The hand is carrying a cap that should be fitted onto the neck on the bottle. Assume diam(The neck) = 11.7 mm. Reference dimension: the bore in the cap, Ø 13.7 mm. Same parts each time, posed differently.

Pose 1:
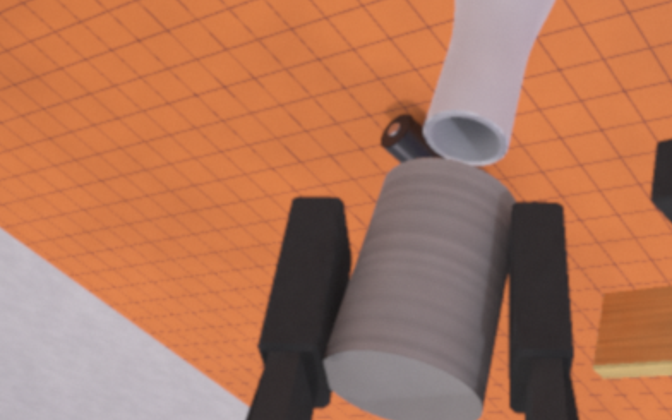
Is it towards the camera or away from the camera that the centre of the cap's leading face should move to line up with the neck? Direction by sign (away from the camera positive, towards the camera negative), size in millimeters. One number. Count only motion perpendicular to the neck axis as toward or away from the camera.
-1
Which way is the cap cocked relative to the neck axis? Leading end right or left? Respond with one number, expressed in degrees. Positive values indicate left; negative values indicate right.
0
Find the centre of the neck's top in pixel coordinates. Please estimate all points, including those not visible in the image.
(465, 139)

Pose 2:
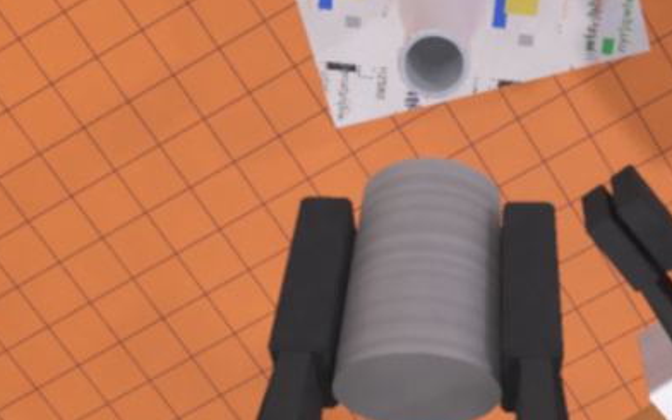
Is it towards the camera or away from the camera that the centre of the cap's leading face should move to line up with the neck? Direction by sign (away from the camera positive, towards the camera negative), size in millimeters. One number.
-8
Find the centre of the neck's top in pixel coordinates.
(434, 64)

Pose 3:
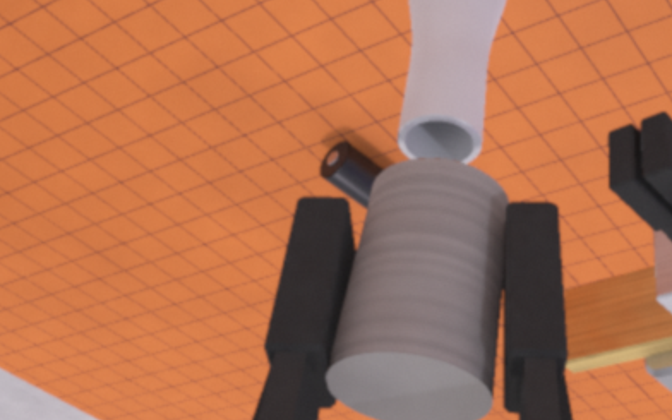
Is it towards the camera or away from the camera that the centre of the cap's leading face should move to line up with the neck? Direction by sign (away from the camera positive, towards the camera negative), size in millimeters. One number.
1
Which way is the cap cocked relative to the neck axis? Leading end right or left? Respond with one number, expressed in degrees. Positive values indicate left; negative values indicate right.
-3
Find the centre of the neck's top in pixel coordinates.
(439, 143)

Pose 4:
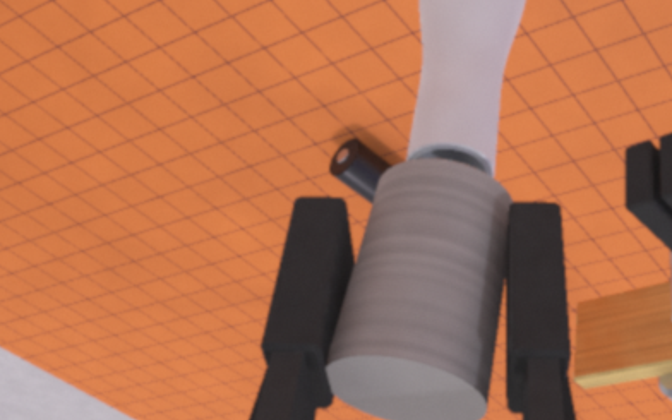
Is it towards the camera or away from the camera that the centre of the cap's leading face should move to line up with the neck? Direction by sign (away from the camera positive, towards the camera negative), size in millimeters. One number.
0
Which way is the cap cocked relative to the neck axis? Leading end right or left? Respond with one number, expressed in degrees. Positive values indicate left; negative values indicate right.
-4
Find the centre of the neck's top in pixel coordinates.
(449, 171)

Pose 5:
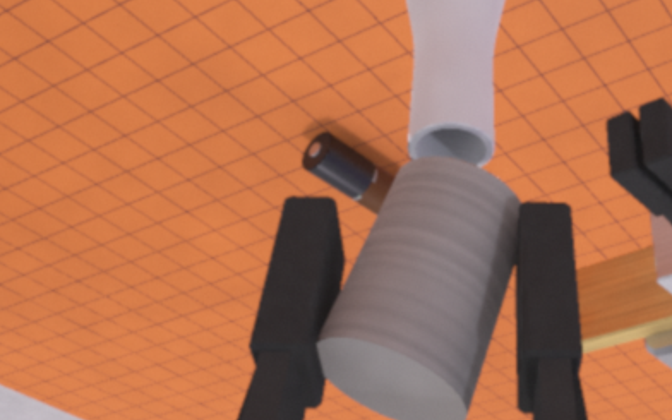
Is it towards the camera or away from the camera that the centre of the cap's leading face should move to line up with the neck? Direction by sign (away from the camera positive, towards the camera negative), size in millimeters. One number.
0
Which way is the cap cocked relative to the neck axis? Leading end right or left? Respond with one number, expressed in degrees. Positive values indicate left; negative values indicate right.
-19
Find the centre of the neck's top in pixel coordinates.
(450, 150)

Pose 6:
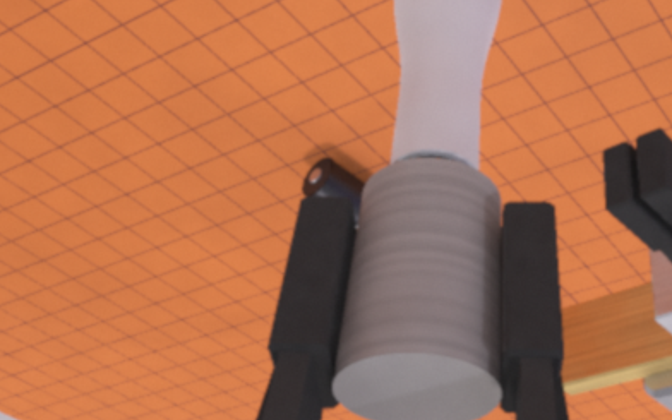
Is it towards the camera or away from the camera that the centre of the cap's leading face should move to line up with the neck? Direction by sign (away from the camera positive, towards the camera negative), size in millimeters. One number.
0
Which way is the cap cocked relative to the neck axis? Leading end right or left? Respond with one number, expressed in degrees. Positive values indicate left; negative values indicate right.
0
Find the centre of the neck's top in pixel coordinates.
(433, 178)

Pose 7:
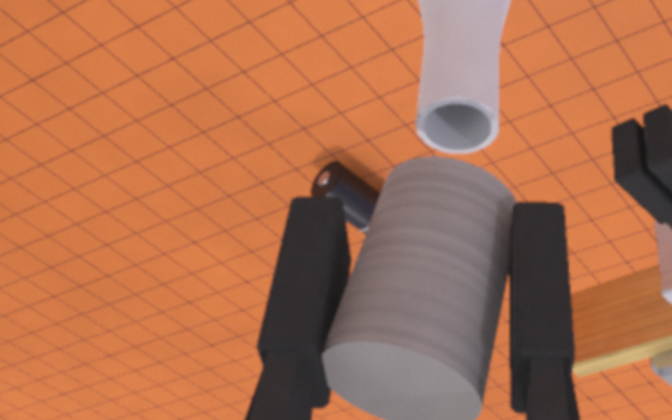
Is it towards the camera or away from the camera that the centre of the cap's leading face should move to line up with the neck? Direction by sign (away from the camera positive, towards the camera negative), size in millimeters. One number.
0
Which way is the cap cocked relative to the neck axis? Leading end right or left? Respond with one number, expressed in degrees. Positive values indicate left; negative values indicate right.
-11
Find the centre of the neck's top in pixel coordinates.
(457, 127)
